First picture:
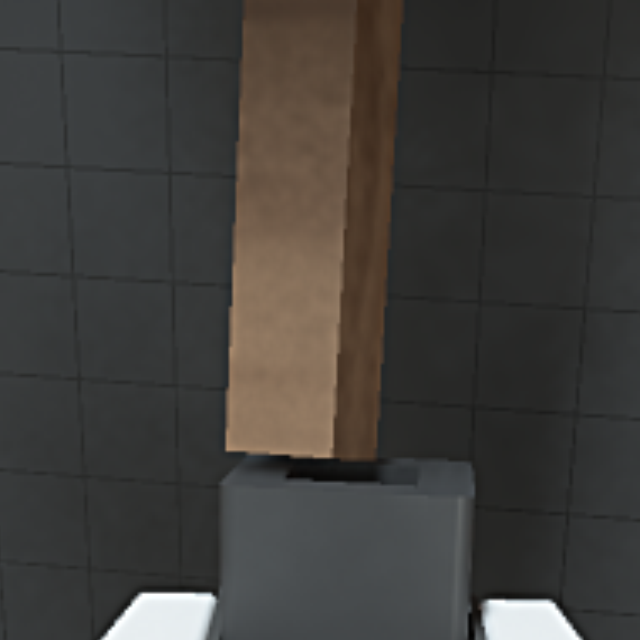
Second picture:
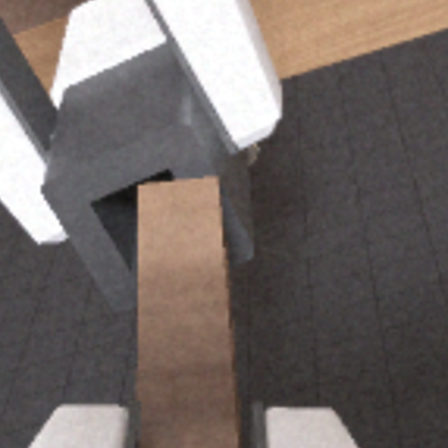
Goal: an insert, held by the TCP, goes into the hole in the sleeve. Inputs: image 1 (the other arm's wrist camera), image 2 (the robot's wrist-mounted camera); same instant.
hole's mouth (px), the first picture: (355, 472)
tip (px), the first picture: (302, 455)
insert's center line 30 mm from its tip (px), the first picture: (319, 115)
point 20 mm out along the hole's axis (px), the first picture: (361, 248)
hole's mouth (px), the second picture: (149, 221)
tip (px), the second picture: (183, 213)
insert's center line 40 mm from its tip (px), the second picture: (191, 423)
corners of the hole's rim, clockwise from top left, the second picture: (88, 202), (169, 167), (209, 240), (131, 273)
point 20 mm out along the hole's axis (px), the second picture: (144, 300)
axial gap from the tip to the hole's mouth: 1.4 mm
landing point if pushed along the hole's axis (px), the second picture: (183, 208)
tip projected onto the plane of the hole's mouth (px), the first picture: (302, 469)
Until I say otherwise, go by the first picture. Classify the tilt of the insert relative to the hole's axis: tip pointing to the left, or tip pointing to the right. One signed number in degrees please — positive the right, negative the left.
-2
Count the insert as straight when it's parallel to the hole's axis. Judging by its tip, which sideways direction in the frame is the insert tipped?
Left
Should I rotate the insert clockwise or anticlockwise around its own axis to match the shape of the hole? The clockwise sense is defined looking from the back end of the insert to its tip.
anticlockwise
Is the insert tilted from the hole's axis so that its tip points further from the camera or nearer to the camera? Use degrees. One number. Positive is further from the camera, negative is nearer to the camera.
-7
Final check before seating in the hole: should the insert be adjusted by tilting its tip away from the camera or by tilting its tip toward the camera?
It should be adjusted by tilting its tip 7° away from the camera.
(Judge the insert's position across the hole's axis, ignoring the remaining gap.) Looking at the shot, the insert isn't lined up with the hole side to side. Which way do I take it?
Right
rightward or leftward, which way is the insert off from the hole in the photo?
leftward
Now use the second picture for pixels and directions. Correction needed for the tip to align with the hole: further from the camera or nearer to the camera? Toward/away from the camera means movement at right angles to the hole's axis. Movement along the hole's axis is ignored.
further
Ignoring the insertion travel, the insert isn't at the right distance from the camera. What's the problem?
It's too close to the camera.
